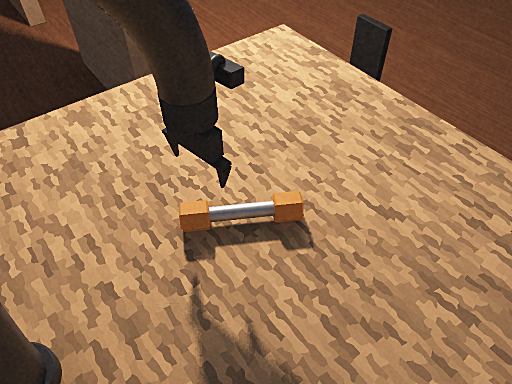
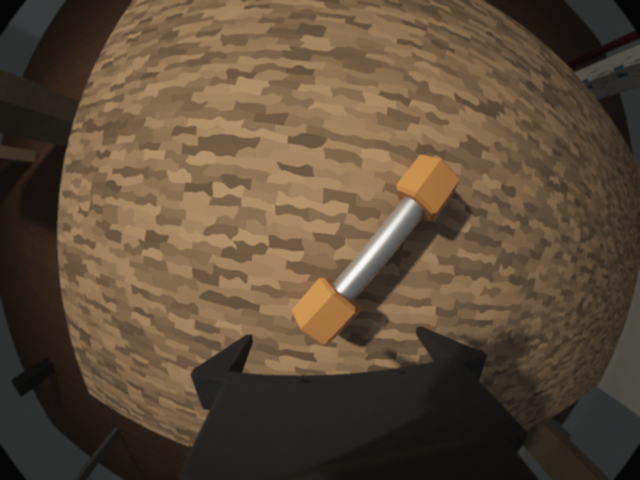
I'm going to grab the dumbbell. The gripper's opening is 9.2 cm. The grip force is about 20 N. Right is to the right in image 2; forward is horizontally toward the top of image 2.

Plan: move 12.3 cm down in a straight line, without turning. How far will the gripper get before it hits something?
About 10.6 cm
